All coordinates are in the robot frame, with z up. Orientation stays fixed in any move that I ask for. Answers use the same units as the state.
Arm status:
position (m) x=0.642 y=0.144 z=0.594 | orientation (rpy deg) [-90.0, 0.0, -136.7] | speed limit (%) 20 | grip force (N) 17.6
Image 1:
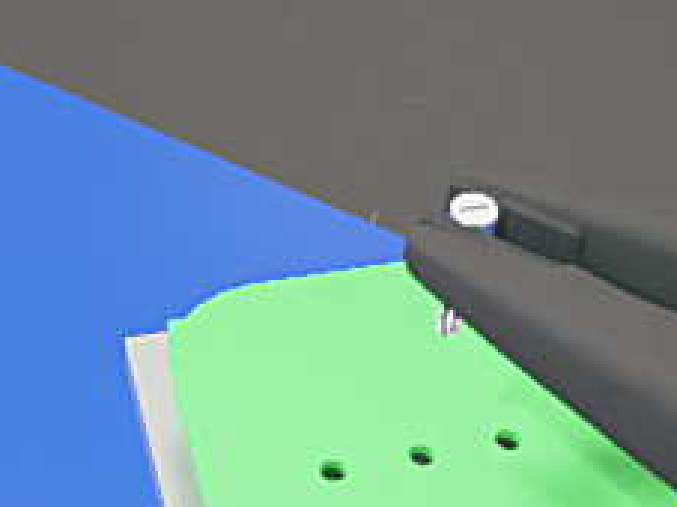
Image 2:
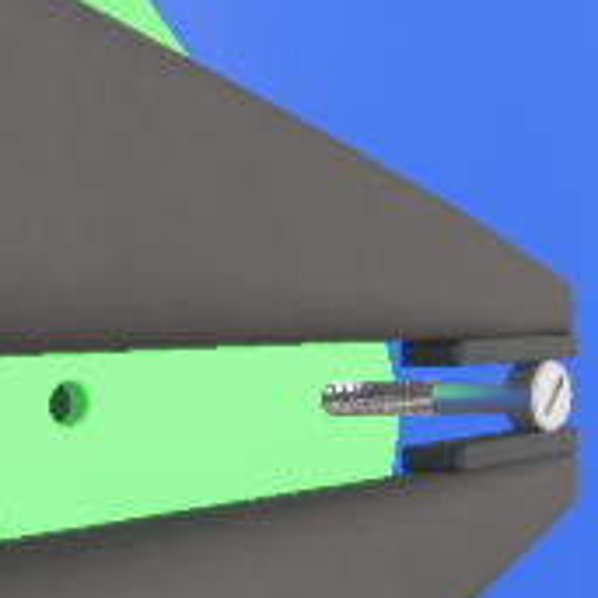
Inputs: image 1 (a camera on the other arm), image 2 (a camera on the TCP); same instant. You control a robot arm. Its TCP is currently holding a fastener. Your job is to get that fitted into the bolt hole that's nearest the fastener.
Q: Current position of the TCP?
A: x=0.642 y=0.144 z=0.594
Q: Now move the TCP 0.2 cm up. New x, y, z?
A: x=0.642 y=0.144 z=0.596
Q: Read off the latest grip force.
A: 17.6 N
